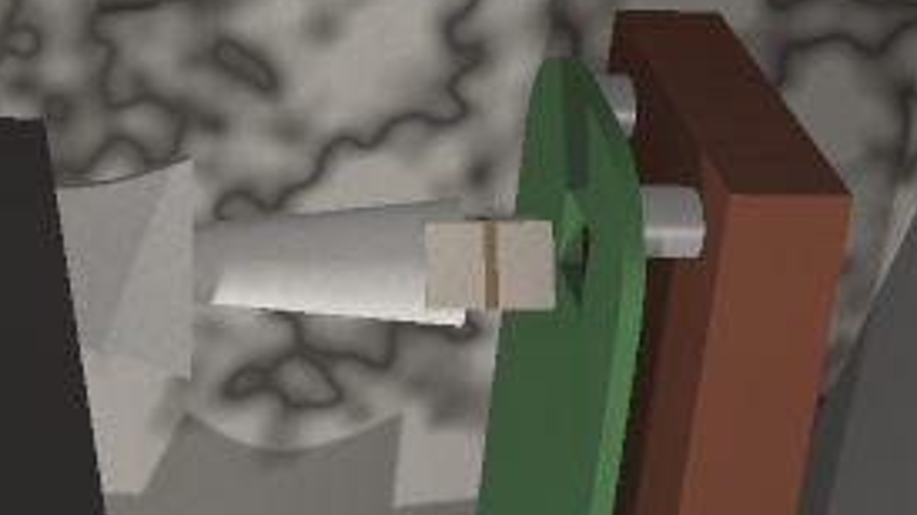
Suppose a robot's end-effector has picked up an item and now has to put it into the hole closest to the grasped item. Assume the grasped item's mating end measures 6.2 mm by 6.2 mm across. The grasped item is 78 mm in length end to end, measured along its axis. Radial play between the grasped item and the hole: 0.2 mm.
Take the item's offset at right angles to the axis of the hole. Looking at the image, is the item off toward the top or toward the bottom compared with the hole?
It's off toward the bottom of the image.
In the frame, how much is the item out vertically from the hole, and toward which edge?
1 mm, toward the bottom edge
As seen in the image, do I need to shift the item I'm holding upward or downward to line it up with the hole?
upward
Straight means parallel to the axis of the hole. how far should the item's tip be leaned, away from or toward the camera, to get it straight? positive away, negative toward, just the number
+3°
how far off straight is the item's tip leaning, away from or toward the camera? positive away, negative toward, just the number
-3°
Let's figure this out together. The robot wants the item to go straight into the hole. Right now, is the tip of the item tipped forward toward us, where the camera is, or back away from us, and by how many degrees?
Forward toward us, 3 degrees.
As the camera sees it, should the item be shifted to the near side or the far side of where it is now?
the far side
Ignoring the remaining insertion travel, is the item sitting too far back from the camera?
No.
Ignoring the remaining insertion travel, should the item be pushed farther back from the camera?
Yes.
